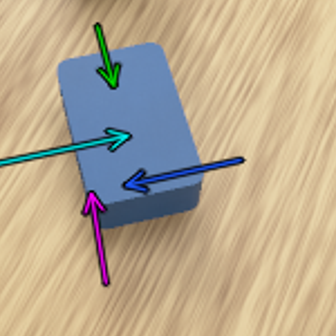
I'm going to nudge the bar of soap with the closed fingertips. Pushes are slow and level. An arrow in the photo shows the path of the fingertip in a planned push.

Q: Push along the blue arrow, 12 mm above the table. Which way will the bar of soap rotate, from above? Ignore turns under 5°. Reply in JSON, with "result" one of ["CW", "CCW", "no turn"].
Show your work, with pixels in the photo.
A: The push goes from [241, 159] to [126, 185].
In the photo, it goes mostly left.
The center of mass is at [128, 134].
The push's line passes below the center of mass.
Pushing left, below the center of mass, turns it clockwise.
Answer: {"result": "CW"}
